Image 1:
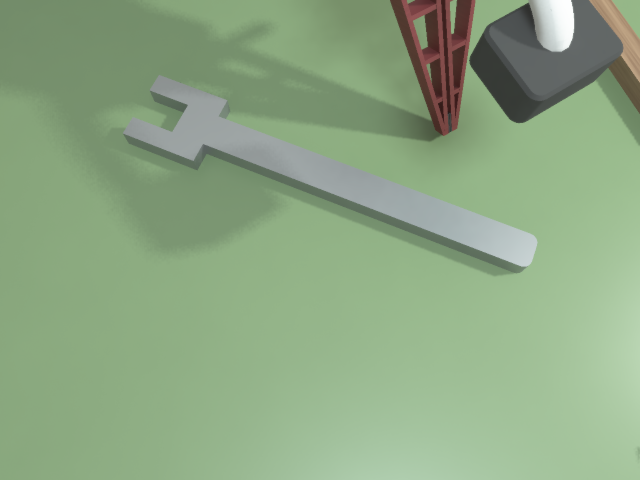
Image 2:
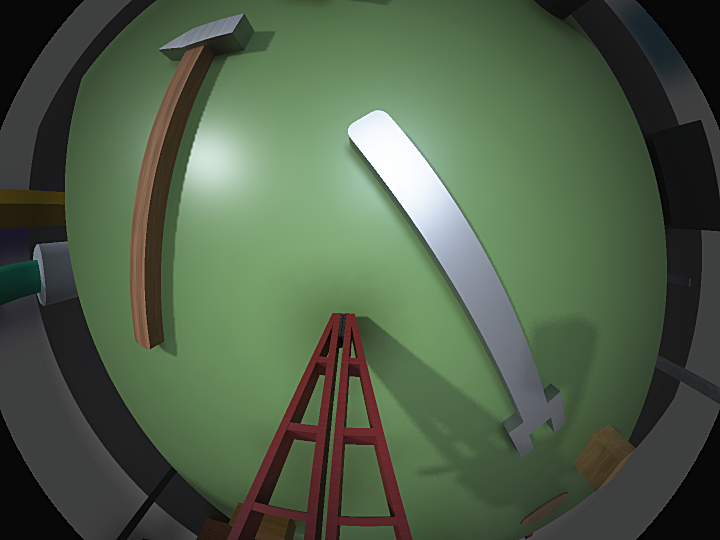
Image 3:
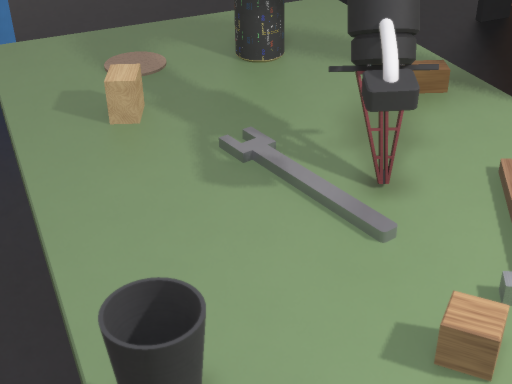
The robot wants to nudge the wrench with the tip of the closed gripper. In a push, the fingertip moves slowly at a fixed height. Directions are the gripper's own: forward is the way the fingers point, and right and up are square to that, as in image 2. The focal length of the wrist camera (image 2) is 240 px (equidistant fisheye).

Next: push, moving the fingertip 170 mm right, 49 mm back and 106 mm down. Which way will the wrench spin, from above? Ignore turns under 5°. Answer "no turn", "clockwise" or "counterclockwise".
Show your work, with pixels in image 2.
The push goes from (344, 319) to (548, 435).
In image 2, it goes mostly right.
The center of mass is at (505, 346).
The push's line passes below the center of mass.
Pushing right, below the center of mass, turns it counterclockwise.
Answer: counterclockwise

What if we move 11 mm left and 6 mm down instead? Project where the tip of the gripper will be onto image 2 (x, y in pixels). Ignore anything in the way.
(323, 326)

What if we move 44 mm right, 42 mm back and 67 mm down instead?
(420, 445)
